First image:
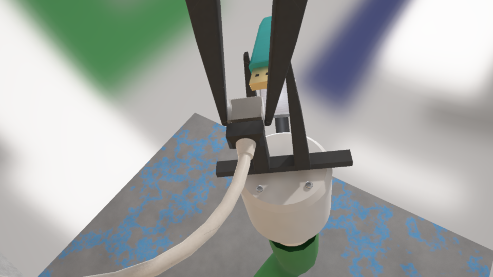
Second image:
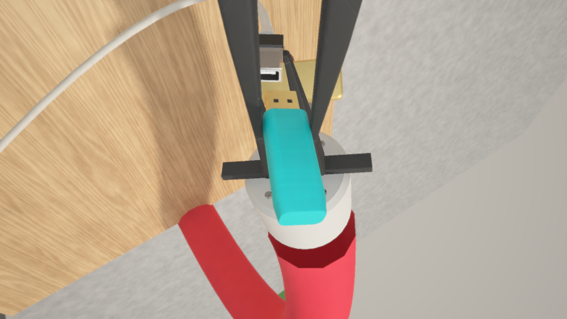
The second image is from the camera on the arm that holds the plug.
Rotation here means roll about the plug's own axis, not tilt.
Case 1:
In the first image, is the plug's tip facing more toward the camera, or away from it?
toward
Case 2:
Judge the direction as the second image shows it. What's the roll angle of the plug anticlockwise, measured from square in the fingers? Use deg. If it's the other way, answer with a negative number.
-10
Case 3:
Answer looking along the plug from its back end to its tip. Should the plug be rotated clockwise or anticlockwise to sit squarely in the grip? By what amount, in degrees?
10° anticlockwise
